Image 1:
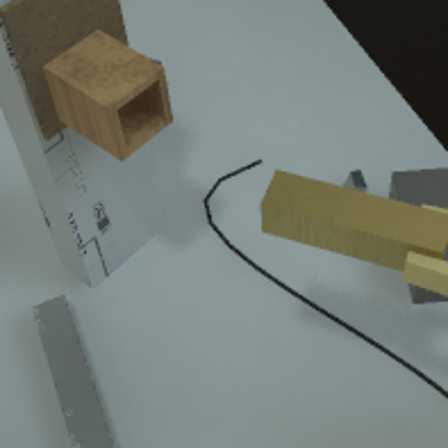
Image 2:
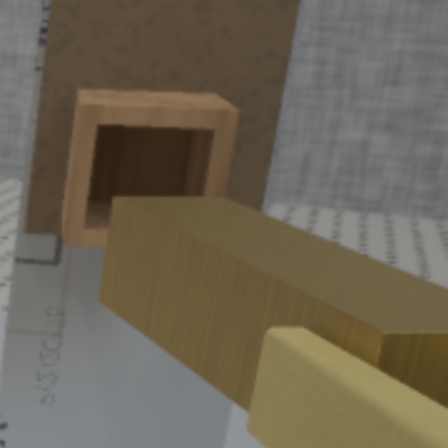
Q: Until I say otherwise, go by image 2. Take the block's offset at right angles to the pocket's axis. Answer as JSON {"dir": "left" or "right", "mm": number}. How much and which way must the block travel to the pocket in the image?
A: {"dir": "right", "mm": 2.7}
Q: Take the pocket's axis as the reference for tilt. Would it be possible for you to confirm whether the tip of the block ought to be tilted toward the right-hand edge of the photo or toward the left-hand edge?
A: It ought to be tilted toward the right-hand edge.
